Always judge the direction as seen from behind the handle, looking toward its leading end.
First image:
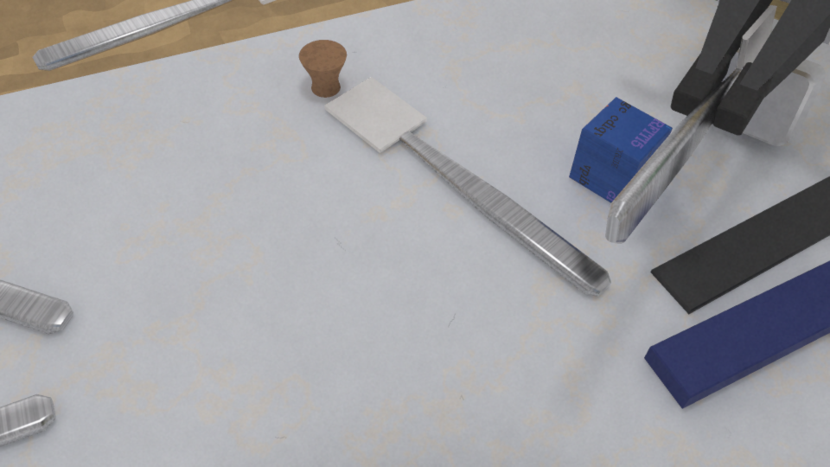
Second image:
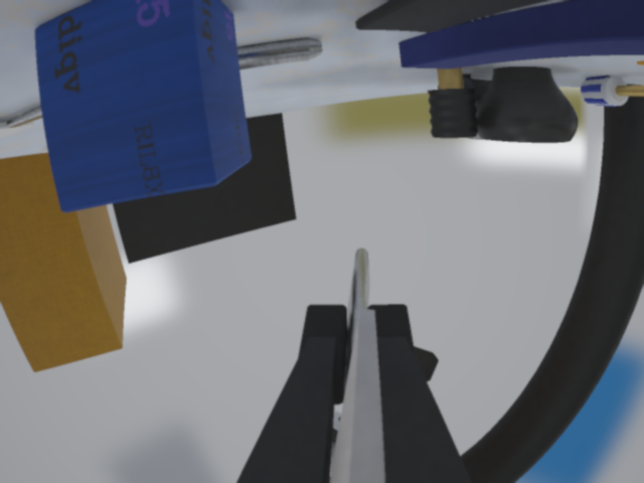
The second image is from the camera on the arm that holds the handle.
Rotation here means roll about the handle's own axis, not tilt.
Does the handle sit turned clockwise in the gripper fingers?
yes
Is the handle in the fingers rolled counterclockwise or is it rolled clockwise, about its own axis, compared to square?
clockwise
